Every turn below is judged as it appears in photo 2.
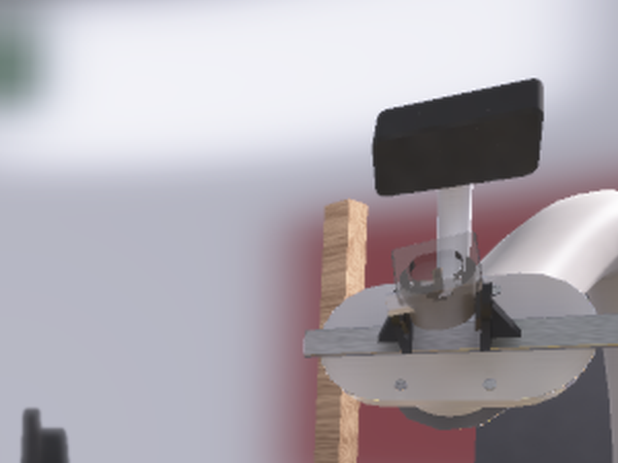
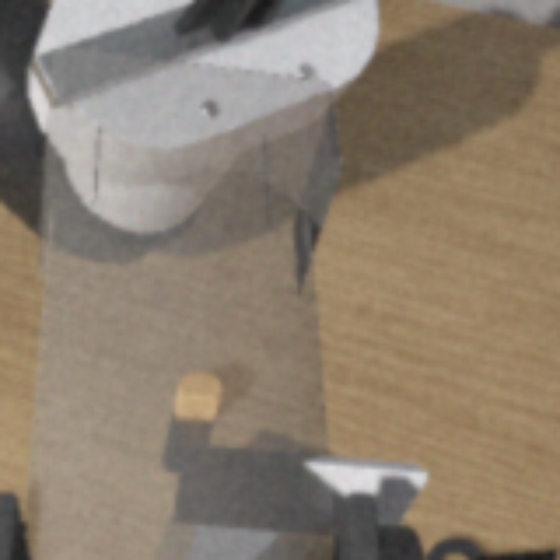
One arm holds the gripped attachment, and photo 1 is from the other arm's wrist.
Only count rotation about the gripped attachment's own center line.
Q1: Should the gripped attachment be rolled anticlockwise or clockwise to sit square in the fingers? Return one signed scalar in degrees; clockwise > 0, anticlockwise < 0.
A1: -8.5
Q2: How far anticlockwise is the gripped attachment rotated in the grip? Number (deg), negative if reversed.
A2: -8.5
